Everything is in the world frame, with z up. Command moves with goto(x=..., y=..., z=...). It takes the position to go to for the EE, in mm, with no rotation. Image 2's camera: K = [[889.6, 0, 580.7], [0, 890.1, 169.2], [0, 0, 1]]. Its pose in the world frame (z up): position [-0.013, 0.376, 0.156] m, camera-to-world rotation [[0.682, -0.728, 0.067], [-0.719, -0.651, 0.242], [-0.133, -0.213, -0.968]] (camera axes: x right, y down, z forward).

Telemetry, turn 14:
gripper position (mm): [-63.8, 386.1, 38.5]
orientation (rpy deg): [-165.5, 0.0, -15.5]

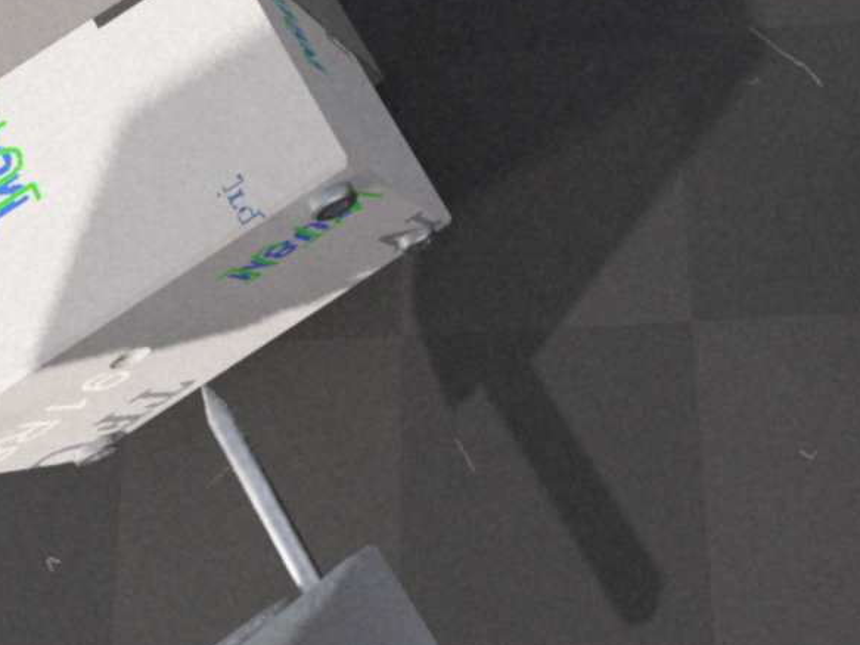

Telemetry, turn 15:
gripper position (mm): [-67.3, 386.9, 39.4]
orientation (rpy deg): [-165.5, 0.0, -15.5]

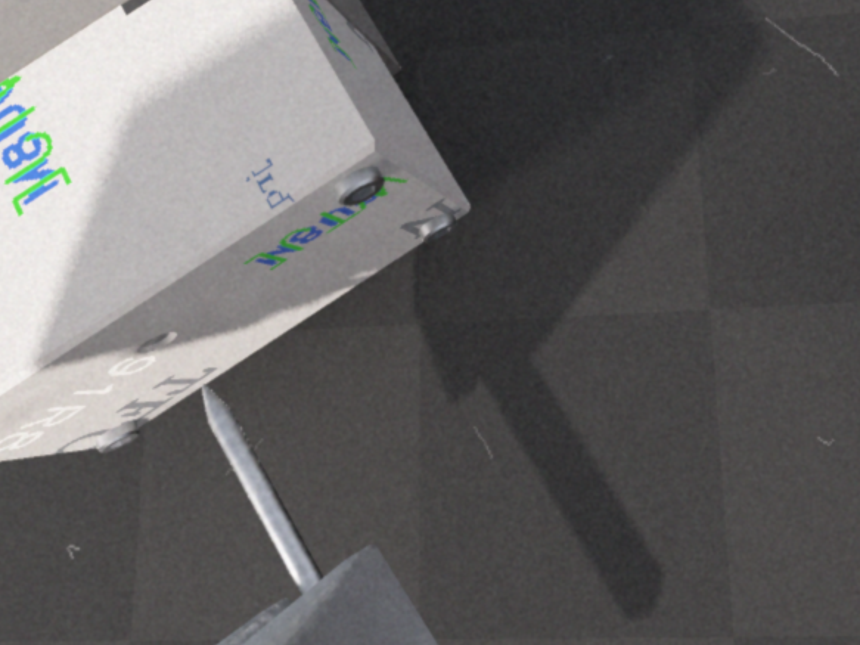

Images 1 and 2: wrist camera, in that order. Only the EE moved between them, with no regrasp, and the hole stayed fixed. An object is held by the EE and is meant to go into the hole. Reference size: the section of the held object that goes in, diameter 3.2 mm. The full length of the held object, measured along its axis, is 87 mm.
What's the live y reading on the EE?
386.9 mm
